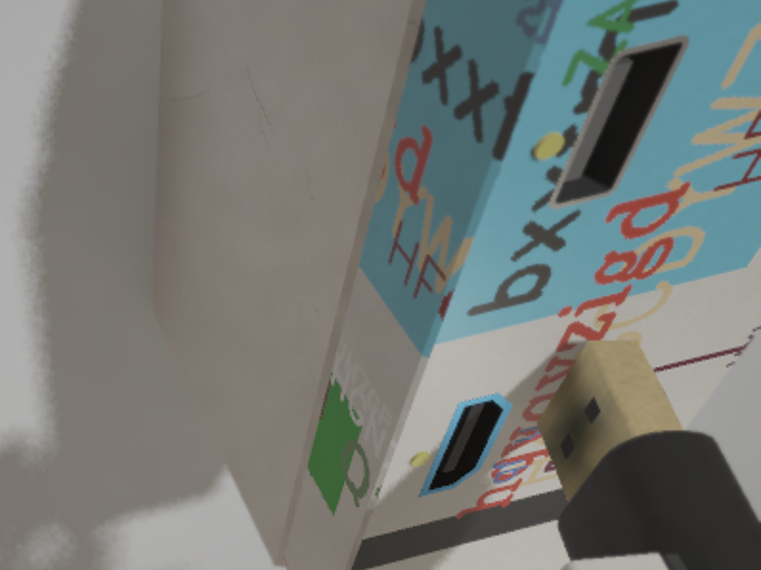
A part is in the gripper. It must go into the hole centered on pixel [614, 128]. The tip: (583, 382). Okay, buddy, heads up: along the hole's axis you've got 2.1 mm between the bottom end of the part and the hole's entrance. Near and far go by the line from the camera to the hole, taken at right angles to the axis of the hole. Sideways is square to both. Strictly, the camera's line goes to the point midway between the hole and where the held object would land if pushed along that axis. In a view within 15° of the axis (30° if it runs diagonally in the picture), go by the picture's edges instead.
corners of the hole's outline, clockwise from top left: (618, 56), (684, 40), (610, 191), (552, 205)
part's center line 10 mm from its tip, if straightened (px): (648, 461)

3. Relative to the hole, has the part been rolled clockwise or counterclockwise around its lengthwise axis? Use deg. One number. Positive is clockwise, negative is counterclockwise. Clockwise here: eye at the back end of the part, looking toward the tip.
3

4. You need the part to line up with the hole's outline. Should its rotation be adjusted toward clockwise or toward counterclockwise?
It should be adjusted toward counterclockwise.

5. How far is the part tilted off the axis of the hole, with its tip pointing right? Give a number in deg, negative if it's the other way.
10

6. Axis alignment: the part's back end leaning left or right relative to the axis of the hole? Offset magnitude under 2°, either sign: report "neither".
left
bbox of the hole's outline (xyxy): [552, 40, 684, 205]
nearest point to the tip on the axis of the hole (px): (631, 144)

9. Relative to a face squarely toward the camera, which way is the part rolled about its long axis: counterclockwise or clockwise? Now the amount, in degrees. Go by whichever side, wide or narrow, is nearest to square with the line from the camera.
36° clockwise
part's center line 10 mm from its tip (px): (621, 465)

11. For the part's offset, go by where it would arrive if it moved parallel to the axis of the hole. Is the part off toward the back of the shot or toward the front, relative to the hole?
Toward the back

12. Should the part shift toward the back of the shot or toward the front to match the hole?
Toward the front
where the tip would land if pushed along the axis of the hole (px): (571, 367)
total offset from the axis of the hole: 29.4 mm
